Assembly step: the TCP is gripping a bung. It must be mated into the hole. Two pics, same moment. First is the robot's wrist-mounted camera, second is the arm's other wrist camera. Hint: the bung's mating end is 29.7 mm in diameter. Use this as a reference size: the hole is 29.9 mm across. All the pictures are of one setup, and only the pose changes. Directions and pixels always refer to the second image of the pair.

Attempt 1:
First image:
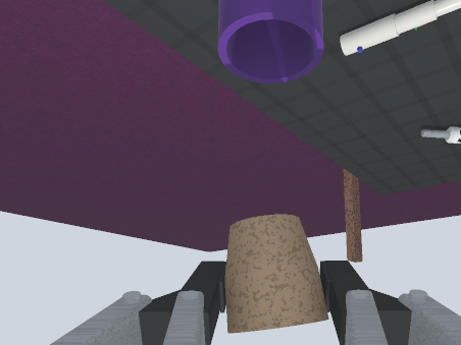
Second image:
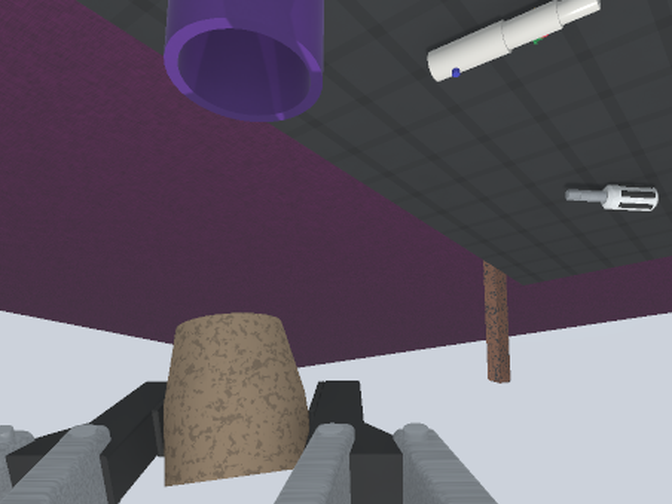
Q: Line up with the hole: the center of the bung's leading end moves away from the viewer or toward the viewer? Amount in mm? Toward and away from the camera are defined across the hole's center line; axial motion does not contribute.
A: toward, 5.7 mm

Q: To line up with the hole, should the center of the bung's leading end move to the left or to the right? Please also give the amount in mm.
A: right, 0.7 mm
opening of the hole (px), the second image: [245, 76]
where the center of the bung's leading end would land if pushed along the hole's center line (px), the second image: [242, 91]
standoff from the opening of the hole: 58.6 mm

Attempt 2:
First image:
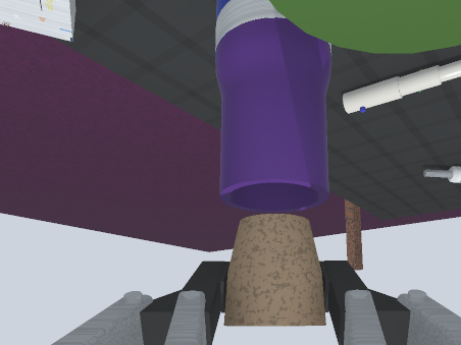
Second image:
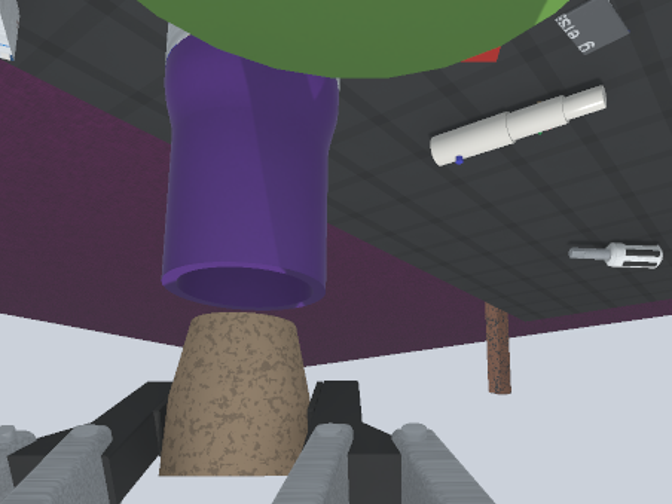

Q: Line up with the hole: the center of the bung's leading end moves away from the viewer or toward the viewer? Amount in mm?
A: 0.0 mm

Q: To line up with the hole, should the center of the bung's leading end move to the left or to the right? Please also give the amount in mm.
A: 0.0 mm
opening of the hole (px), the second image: [246, 289]
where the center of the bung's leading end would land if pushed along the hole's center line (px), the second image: [246, 289]
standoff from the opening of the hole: 8.3 mm

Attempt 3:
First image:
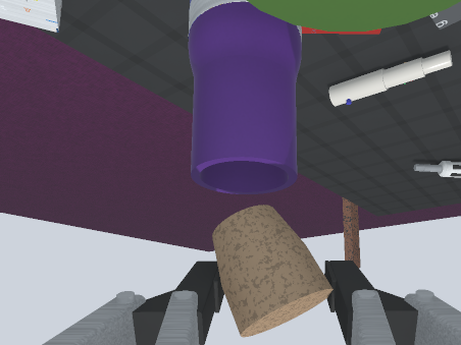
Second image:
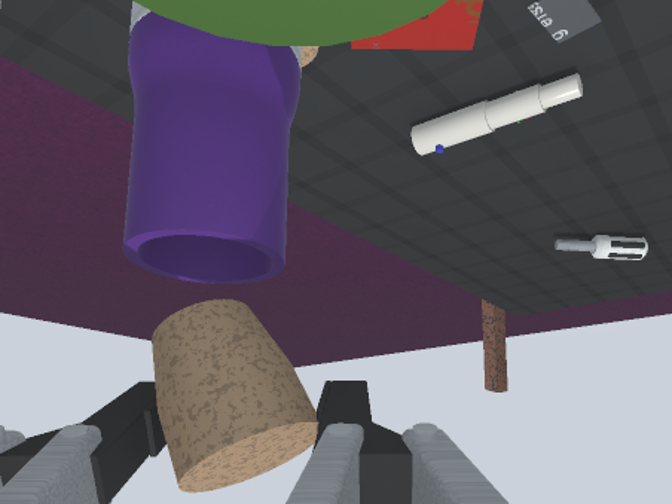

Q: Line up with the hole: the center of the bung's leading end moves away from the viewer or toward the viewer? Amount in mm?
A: toward, 0.1 mm

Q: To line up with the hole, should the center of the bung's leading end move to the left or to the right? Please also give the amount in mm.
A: 0.0 mm
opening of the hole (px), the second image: [207, 260]
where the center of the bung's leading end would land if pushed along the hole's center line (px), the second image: [207, 260]
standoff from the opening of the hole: 16.2 mm

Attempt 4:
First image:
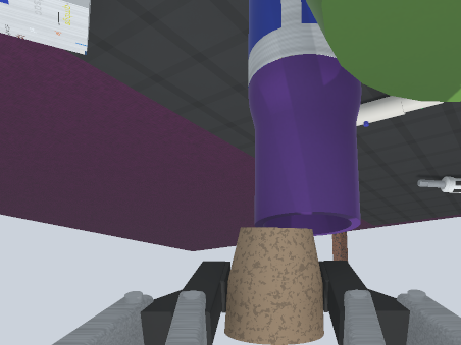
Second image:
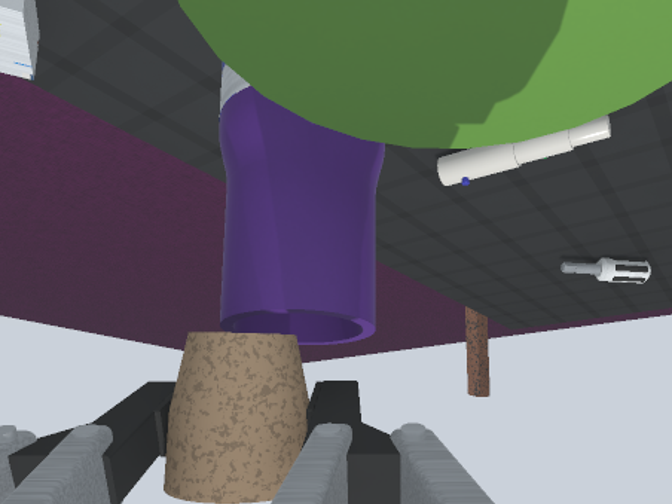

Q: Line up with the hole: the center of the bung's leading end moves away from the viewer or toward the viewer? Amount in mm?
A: away, 6.9 mm

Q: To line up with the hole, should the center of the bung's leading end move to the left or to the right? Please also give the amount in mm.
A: right, 12.2 mm
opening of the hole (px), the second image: [299, 329]
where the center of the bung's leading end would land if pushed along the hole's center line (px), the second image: [244, 319]
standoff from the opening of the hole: 3.1 mm
